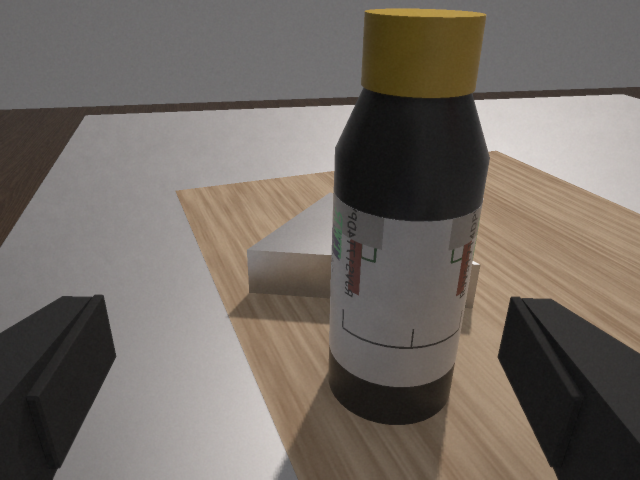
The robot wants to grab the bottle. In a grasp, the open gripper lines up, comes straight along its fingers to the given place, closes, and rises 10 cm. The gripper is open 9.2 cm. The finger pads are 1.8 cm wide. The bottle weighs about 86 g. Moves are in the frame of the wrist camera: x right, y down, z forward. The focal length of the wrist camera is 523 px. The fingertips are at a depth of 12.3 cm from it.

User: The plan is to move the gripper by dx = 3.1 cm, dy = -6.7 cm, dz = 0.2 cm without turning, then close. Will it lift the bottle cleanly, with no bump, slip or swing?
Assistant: Yes.

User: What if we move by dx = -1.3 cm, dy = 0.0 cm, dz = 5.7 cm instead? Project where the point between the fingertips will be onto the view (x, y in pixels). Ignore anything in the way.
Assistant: [275, 299]

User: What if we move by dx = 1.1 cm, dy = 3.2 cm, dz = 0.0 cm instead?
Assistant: [355, 462]

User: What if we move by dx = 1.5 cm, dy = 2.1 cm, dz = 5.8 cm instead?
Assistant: [356, 359]

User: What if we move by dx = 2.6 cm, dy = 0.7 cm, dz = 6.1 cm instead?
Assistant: [387, 318]
